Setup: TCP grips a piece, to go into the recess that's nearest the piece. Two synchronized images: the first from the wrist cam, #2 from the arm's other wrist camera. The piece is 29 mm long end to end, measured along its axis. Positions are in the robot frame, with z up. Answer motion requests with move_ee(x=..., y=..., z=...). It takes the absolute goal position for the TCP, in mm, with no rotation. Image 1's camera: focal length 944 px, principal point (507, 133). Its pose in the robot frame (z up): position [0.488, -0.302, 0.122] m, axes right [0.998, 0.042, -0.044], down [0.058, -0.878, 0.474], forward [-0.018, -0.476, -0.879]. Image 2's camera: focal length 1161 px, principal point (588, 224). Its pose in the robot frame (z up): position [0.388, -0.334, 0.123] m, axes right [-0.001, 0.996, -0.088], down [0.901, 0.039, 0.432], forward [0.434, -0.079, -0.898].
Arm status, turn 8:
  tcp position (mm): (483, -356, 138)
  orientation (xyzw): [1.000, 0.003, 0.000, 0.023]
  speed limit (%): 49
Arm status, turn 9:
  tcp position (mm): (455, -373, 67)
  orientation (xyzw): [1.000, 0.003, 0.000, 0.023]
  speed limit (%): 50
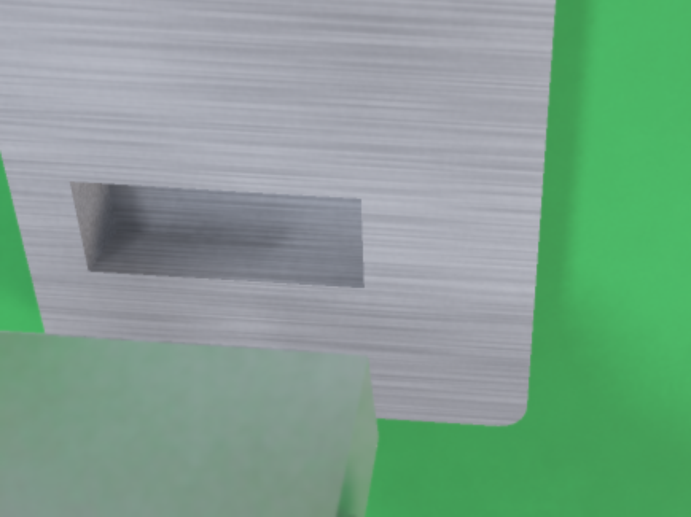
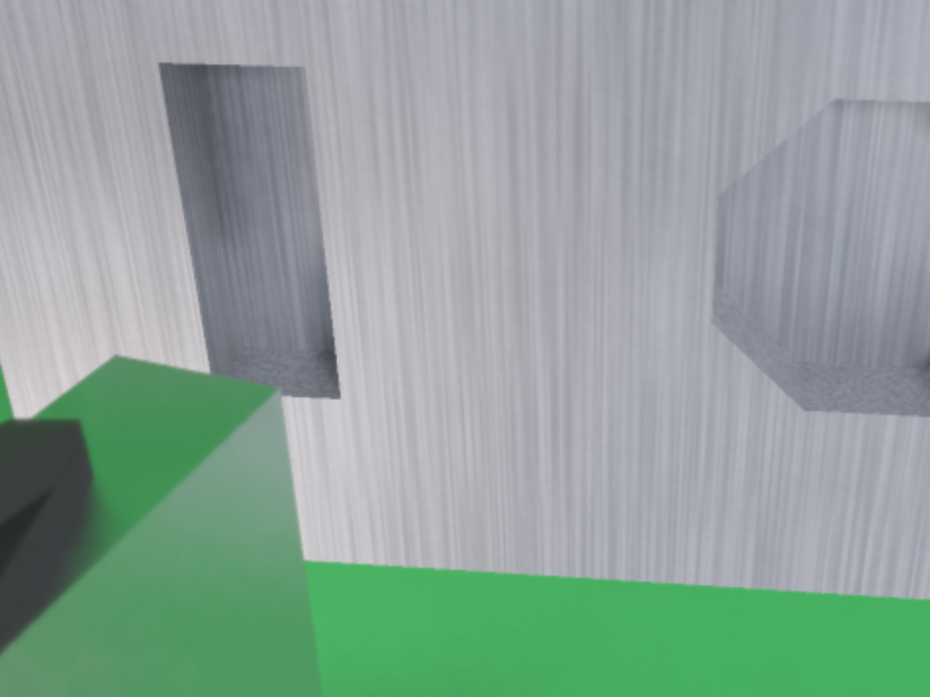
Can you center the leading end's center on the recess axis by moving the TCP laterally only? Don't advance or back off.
move_ee(x=446, y=-385, z=67)
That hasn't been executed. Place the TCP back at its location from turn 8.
move_ee(x=483, y=-356, z=138)
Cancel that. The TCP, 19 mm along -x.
move_ee(x=436, y=-373, z=67)
